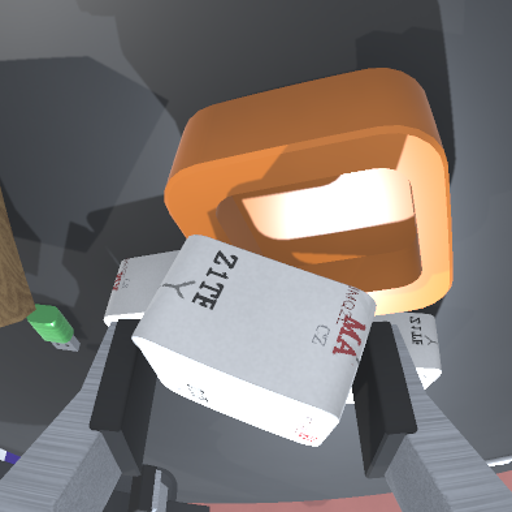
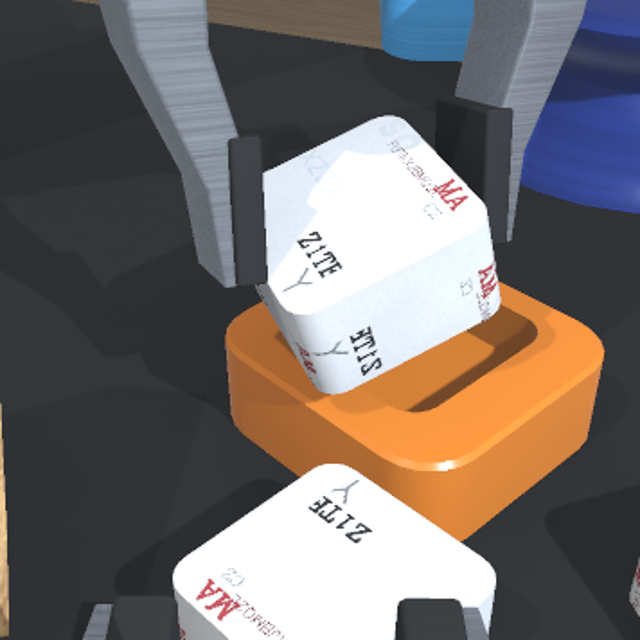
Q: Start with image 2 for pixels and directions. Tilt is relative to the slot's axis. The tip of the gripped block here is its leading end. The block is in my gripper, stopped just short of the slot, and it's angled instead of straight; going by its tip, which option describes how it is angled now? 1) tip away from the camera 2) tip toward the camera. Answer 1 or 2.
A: 1
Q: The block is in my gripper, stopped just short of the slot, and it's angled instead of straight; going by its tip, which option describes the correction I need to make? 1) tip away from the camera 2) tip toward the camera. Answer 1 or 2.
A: 2
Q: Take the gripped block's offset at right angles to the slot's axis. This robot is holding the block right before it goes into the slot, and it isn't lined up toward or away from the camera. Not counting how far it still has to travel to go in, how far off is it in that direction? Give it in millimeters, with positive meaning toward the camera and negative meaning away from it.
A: +8 mm
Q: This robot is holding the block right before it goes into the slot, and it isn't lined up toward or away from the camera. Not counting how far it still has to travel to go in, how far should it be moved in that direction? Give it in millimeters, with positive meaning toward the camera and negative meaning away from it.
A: -8 mm
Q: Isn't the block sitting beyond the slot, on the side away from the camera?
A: No
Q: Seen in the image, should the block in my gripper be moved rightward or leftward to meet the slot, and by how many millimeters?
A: Rightward, 7 mm
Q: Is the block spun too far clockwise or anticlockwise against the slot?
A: clockwise
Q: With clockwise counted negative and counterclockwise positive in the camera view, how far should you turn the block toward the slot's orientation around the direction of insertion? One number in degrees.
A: +20.5°
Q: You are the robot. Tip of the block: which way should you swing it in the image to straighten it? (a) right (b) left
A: b
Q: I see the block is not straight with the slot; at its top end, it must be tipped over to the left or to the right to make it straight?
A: It must be tipped to the right.
